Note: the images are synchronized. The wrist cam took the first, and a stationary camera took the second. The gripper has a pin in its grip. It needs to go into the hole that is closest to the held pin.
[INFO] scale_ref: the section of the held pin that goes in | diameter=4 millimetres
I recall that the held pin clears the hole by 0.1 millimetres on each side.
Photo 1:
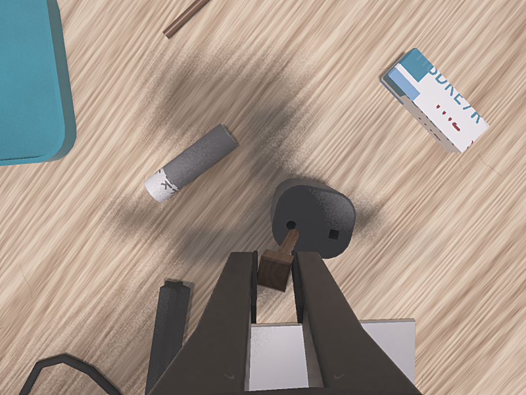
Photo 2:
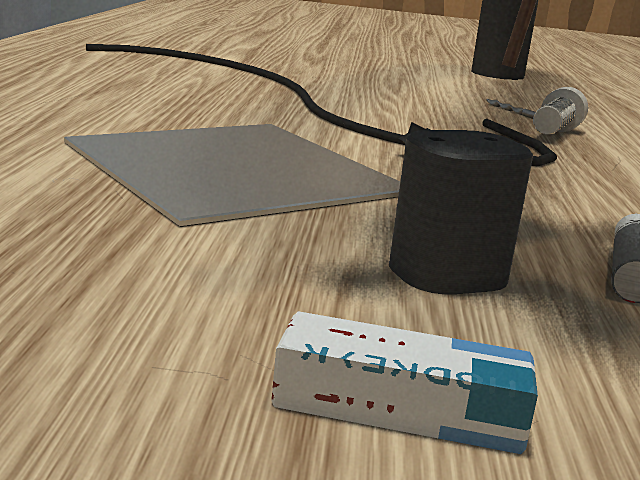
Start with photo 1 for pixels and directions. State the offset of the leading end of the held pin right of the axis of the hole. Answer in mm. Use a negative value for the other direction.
-1
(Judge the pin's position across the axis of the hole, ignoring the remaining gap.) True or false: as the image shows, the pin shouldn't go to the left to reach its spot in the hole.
True
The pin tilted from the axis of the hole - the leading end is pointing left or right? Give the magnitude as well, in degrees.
11 degrees right
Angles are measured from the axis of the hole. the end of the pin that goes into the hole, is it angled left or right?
right
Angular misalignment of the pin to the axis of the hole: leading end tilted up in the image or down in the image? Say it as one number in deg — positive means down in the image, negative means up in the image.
1
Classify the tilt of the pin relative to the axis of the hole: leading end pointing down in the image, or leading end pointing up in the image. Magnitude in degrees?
1 degree down
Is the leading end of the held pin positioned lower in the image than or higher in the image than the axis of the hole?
Higher
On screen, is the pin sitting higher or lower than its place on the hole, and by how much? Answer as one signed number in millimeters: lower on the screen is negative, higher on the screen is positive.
+1 mm
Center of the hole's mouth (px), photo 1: [291, 225]
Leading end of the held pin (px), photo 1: [293, 234]
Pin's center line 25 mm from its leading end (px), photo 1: [285, 250]
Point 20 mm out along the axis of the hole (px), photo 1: [295, 235]
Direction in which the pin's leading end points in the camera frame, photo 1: [0.18, -0.10, 0.98]
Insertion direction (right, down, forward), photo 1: [0.00, -0.12, 0.99]
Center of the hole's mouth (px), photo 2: [491, 139]
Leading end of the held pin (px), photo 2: [508, 66]
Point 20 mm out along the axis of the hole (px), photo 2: [502, 73]
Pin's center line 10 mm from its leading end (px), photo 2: [519, 32]
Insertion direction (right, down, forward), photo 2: [-0.10, 0.93, 0.35]
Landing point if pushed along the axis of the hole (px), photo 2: [495, 139]
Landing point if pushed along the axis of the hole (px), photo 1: [289, 223]
